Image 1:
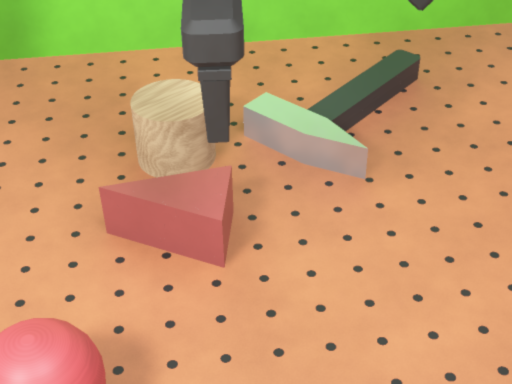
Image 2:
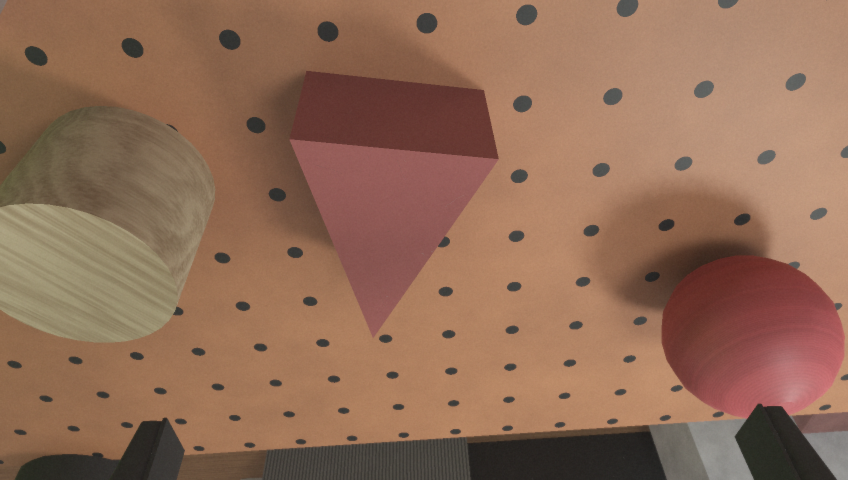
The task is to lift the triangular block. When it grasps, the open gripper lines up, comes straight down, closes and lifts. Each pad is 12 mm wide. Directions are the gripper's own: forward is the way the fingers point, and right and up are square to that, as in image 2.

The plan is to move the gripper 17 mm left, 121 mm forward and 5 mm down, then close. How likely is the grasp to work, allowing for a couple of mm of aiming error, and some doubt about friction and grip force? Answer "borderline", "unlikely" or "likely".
likely

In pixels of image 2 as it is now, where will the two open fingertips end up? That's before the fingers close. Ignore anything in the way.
(228, 116) and (538, 113)

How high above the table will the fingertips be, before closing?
9 mm
